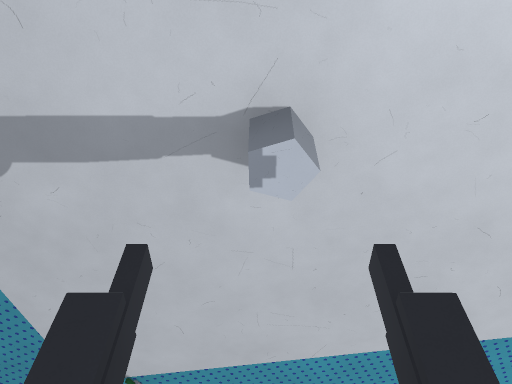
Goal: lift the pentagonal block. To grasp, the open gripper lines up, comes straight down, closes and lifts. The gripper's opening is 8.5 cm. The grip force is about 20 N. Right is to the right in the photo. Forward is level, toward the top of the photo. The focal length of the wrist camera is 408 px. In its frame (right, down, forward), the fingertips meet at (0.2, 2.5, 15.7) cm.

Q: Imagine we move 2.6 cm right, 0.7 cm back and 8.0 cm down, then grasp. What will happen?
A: It's held firmly, and lifts cleanly.

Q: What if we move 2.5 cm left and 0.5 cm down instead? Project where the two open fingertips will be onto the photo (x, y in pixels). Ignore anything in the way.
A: (90, 245) and (304, 245)

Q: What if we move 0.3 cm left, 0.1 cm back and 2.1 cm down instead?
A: (153, 222) and (351, 222)

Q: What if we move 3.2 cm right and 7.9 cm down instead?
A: (240, 150) and (398, 149)

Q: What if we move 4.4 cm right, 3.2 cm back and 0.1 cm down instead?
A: (262, 305) and (458, 305)
